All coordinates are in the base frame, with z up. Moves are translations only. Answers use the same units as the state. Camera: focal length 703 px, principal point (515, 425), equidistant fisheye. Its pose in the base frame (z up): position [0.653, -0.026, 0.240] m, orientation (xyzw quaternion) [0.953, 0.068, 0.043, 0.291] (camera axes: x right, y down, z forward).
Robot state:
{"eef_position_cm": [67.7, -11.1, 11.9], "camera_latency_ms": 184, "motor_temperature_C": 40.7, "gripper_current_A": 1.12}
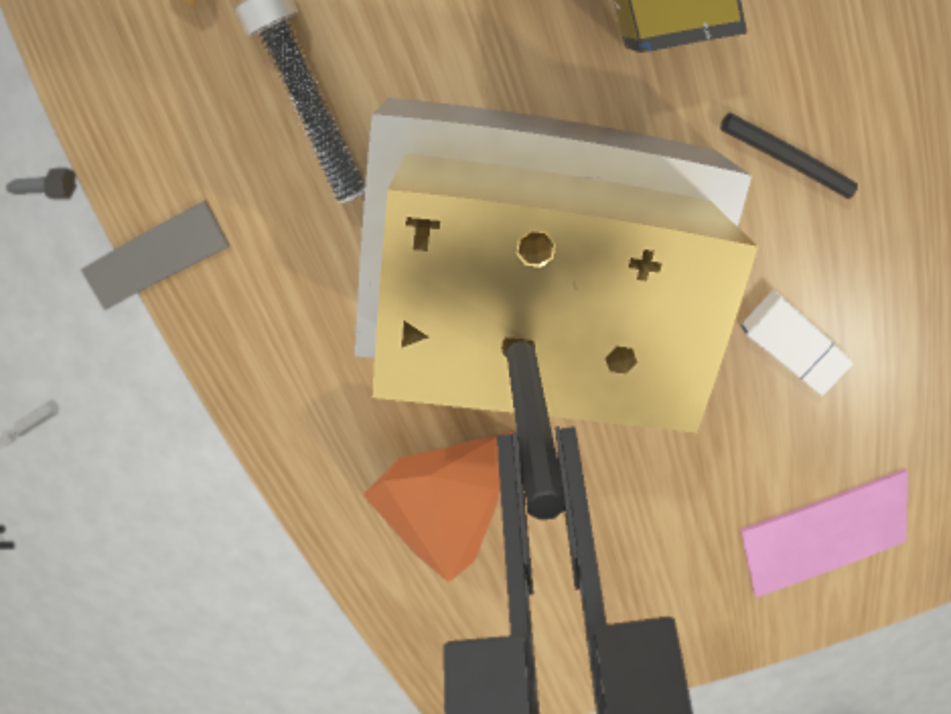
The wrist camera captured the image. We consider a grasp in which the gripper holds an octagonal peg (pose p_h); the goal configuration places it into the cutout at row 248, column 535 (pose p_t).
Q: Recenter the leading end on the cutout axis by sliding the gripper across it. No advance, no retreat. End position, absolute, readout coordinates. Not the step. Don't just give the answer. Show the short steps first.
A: Now at [67.7, -11.1, 11.9]
Move by [-0.1, 2.8, 0.0]
x: 67.7 - 0.1 = 67.6
y: -11.1 + 2.8 = -8.3
z: 11.9 + 0.0 = 11.9
So: [67.6, -8.3, 11.9]
